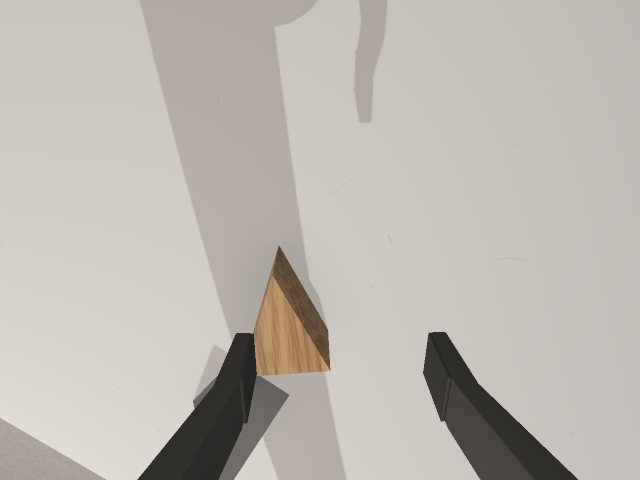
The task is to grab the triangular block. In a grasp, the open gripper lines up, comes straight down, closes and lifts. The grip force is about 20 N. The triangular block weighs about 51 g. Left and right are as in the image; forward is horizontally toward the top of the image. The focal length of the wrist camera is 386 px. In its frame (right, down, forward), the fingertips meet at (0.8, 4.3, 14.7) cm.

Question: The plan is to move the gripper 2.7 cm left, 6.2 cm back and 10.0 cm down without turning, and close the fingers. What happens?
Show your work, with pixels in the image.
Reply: Open fingertips: (241, 331) and (337, 330)
Their height above the table: 1.6 cm
Way in: clear.
The fingers overlap it by 2.7 cm from their tips.
Width at the pads: 5.3 cm
Once gripped, the pads press on it about 20° from head-on.
Weight: about 51 g
Center of mass: (284, 323), 1.1 cm horizontally from the middle of where it's gripped
The pads can hold that.
Answer: It's held firmly, and lifts cleanly.
